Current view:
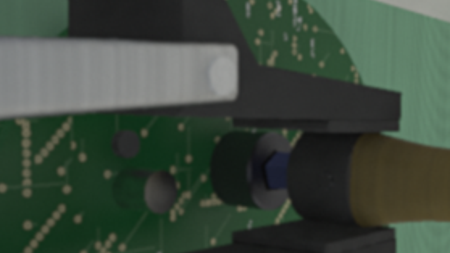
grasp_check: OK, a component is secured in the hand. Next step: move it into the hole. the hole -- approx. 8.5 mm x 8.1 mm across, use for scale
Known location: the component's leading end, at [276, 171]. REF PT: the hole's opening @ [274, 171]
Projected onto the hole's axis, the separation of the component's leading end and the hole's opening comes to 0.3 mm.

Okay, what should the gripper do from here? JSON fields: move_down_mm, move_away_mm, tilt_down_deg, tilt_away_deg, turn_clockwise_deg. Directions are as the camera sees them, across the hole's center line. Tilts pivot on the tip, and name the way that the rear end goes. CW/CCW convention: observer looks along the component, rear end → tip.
{"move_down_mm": 0.1, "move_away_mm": -0.2, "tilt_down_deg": 0, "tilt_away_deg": 0, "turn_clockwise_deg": 0}
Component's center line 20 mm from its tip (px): [365, 178]
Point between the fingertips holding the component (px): [353, 176]
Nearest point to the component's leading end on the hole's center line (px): [276, 171]
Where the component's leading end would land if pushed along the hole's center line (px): [275, 171]
